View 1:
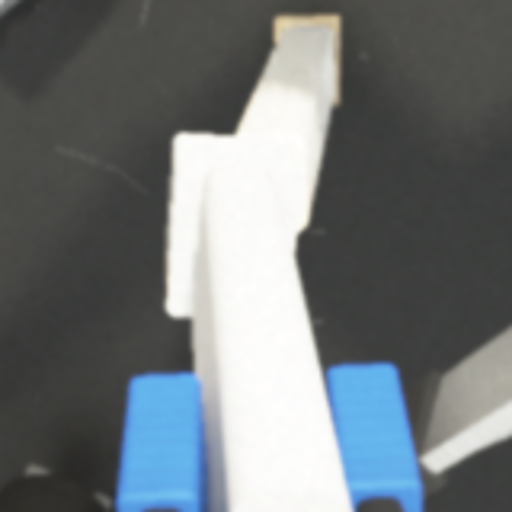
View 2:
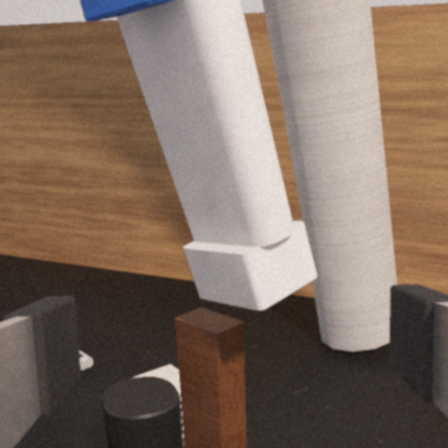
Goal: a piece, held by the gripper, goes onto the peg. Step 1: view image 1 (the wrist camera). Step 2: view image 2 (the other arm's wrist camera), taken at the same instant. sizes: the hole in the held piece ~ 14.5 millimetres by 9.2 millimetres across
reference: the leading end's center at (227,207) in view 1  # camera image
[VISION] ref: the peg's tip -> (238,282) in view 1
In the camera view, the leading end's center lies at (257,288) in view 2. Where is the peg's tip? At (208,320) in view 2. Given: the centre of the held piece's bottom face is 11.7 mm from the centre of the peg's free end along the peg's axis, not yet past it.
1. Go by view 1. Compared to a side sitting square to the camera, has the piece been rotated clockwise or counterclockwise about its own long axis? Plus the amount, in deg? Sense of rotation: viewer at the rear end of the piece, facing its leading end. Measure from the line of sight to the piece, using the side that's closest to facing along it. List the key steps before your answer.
Across its leading end, its midline runs from (170,204) to (284,210)
Square to the camera, that would run from (170,214) to (284,200)
So it's rolled about 11° clockwise
Answer: 11° clockwise
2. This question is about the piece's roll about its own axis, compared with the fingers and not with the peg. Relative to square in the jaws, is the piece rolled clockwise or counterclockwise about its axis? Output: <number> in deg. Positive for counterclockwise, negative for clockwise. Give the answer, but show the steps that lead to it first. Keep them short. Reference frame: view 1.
Across its leading end, its midline runs from (170,204) to (284,210)
Square in the fingers, that would run from (170,211) to (284,203)
So it's rolled about 8° clockwise
Answer: -8
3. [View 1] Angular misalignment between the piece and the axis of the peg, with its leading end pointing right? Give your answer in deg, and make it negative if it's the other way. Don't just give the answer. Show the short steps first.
Leading end at (227,207)
50 mm back along its center line: (254,421)
If it were straight, that would be at (171,350)
The difference has a component of 102.2 px right
At about 9.17 px/mm, that's 102.2 / 9.17 = 11.1 mm
Its rear end leans asin(11.1 / 50) = 13° that way, so its leading end points left
Answer: -13
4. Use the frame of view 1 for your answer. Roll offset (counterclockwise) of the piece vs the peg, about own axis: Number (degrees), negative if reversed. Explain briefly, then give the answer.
Across its leading end, its midline runs from (170,204) to (284,210)
Matched to the peg, that would run from (170,211) to (284,203)
So it's rolled about 8° clockwise
Answer: -8
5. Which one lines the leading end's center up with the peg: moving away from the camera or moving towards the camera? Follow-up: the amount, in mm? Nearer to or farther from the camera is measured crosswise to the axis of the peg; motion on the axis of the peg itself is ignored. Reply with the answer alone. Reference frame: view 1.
14.8 mm away
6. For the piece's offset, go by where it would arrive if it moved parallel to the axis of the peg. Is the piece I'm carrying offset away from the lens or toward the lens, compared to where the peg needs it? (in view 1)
It's offset toward the lens.
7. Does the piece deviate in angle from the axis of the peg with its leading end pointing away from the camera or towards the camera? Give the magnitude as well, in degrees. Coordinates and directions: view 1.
7° towards
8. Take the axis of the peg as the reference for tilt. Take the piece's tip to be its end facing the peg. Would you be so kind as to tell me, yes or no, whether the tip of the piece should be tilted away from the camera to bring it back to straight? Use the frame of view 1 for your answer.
Yes
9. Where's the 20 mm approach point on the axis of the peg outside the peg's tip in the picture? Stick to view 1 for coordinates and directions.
(222,333)
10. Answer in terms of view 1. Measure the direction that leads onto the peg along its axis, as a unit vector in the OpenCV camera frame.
[0.08, -0.45, 0.89]
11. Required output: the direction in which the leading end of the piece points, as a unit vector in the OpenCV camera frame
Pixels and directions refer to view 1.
[-0.10, -0.60, 0.79]
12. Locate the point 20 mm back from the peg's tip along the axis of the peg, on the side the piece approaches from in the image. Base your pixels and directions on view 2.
(204,236)
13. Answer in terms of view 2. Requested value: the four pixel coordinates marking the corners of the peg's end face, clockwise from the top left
(173,318), (201,307), (244,321), (217,334)
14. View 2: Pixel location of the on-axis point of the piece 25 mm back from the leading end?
(223,172)
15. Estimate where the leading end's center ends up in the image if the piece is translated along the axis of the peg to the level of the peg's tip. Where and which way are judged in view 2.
(258,338)
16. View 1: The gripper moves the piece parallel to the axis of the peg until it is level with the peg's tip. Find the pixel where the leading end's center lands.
(237,183)
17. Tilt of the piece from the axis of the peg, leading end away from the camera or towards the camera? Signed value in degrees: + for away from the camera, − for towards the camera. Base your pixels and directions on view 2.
0
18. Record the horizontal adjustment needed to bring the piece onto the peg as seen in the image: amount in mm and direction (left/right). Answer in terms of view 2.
11.0 mm left
